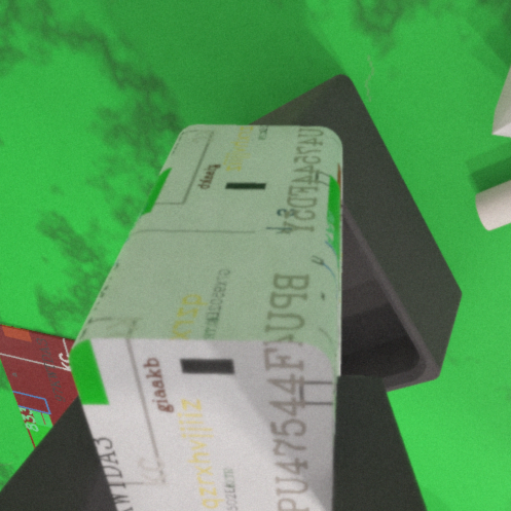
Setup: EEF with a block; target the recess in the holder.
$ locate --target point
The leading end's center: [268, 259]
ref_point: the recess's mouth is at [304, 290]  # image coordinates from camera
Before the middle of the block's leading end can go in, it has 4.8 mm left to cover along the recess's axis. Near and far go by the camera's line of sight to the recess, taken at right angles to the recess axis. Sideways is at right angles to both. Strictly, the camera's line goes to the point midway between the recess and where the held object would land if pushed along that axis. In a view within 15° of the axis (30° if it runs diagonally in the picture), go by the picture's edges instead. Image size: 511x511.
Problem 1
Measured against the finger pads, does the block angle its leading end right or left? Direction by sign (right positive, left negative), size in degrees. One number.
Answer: 0

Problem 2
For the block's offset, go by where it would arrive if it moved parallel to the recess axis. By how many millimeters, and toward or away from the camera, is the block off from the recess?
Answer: 5.4 mm toward the camera.

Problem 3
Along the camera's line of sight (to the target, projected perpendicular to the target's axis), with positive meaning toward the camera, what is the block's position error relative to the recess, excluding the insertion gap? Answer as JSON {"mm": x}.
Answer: {"mm": 5.4}

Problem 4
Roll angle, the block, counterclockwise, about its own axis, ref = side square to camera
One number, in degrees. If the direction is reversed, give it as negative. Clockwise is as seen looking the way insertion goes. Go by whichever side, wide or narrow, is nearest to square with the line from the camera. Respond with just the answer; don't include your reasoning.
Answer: 13

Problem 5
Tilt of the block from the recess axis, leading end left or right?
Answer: left

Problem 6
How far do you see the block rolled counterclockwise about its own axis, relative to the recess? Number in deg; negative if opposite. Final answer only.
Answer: -31

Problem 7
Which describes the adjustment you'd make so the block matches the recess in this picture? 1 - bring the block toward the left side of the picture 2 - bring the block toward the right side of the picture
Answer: 2

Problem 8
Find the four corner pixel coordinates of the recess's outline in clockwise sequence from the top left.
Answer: [176, 205], [292, 145], [424, 370], [313, 401]

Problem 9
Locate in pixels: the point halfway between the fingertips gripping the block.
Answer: [242, 391]

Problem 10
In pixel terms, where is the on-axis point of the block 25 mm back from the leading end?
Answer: [255, 328]

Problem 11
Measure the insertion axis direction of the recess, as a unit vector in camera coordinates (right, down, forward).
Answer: [0.27, -0.62, 0.74]

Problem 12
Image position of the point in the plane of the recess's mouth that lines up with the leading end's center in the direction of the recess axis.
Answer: [275, 248]

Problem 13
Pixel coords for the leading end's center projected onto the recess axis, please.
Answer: [297, 301]
